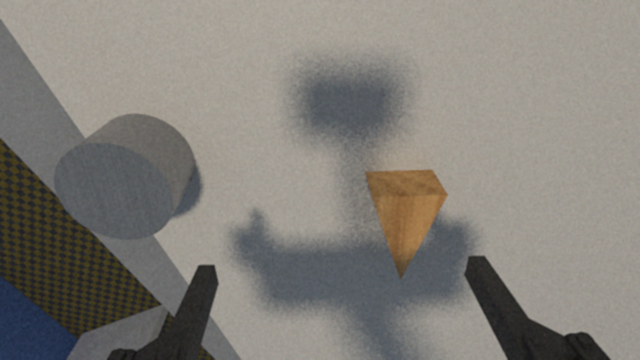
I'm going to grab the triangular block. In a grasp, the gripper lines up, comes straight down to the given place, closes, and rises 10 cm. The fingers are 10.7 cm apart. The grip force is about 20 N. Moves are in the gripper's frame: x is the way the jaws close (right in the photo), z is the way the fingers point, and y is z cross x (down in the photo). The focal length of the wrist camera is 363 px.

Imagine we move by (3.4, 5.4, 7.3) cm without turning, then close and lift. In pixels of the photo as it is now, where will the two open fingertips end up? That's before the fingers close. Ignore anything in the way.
(304, 254) and (462, 248)

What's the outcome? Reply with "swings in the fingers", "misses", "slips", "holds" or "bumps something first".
holds

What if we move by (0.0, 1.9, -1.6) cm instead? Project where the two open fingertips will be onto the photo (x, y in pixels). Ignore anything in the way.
(215, 336) and (472, 327)

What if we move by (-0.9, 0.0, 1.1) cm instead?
(202, 258) and (438, 250)

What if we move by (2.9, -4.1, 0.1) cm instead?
(278, 190) and (561, 181)

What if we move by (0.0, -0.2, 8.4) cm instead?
(246, 175) and (416, 170)
